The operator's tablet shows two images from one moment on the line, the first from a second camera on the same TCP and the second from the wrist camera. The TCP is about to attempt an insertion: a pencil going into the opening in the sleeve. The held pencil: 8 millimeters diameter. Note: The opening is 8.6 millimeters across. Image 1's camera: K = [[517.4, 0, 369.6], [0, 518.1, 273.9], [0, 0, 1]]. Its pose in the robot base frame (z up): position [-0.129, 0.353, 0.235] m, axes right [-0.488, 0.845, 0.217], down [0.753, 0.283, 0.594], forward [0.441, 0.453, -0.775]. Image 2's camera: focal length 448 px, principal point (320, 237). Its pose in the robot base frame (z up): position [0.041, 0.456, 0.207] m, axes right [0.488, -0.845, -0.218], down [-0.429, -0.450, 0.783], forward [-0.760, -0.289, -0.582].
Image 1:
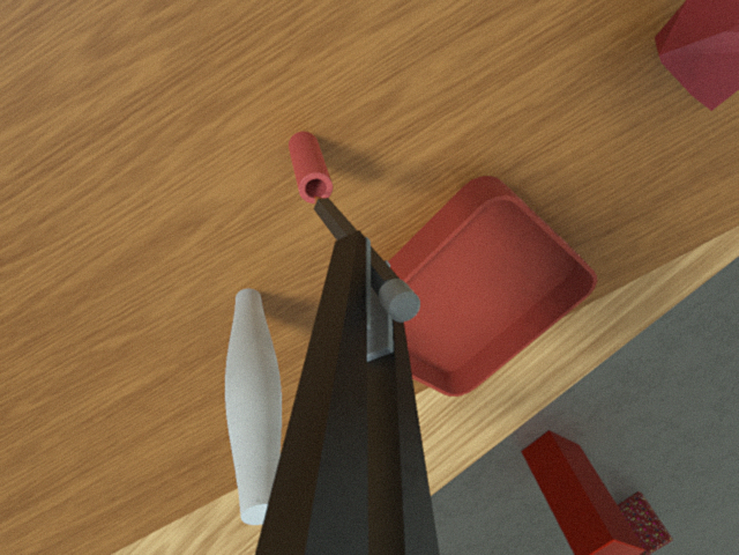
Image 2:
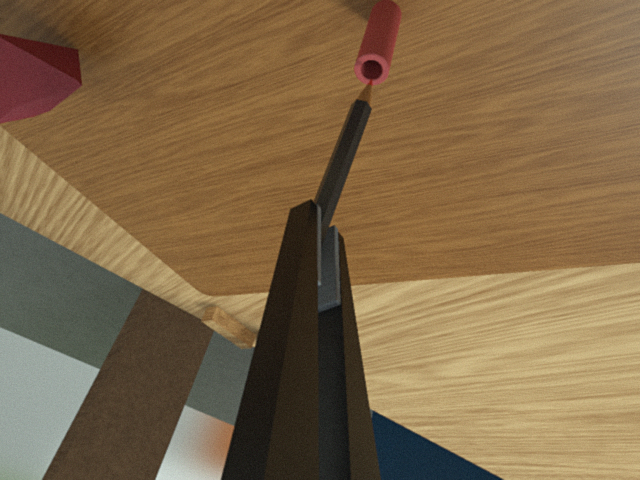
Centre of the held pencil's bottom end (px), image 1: (315, 196)
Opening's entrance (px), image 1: (316, 189)
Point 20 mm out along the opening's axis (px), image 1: (323, 214)
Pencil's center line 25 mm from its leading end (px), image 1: (331, 217)
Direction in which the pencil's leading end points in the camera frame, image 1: [-0.32, -0.41, 0.86]
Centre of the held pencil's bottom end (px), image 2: (371, 80)
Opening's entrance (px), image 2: (371, 70)
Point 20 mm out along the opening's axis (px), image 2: (362, 101)
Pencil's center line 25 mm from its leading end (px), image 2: (352, 130)
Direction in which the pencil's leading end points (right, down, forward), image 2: [0.32, -0.86, 0.39]
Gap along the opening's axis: 6.3 mm
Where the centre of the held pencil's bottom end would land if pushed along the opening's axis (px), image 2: (374, 70)
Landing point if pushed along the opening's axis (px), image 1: (313, 189)
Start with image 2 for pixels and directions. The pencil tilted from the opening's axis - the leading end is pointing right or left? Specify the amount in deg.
5 degrees right
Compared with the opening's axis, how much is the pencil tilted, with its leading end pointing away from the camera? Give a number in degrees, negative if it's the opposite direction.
-12
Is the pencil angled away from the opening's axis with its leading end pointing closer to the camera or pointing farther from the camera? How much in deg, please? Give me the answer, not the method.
12 degrees closer
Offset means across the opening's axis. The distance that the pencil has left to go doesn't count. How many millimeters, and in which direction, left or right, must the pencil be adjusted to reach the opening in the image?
1.1 mm, left
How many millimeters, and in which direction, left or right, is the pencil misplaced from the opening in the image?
1.1 mm, right
